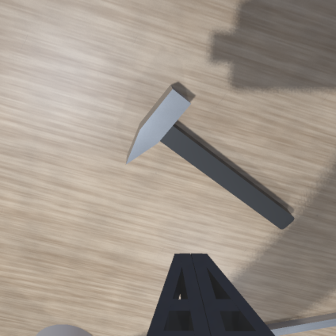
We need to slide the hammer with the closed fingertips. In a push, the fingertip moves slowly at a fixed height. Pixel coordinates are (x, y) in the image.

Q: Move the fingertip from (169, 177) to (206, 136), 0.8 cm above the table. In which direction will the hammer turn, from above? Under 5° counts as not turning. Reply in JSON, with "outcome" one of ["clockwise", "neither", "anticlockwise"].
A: {"outcome": "anticlockwise"}
